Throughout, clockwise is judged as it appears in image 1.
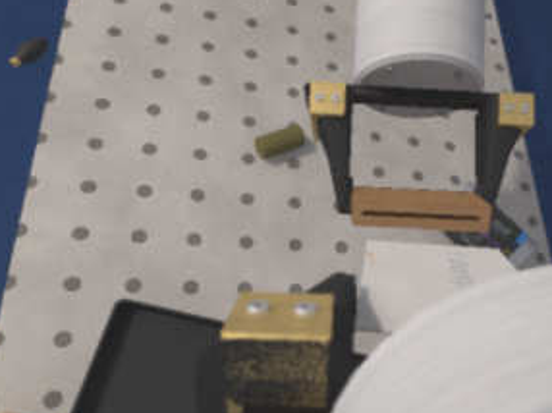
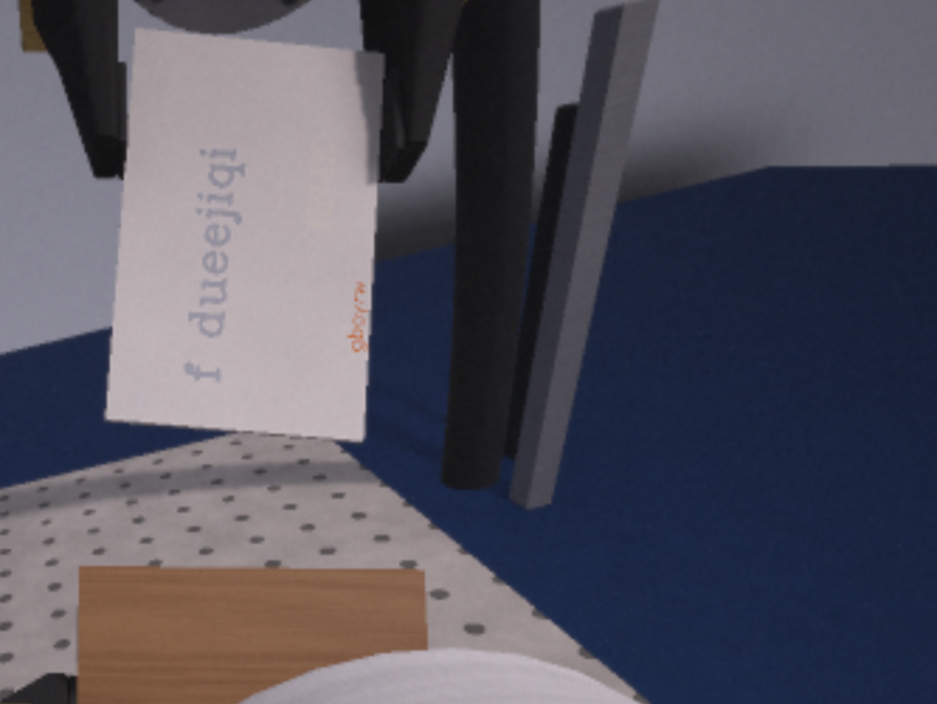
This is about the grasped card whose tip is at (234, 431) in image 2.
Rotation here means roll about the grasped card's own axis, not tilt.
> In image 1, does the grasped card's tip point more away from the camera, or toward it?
away

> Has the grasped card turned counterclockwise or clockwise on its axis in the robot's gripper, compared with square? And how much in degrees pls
0°
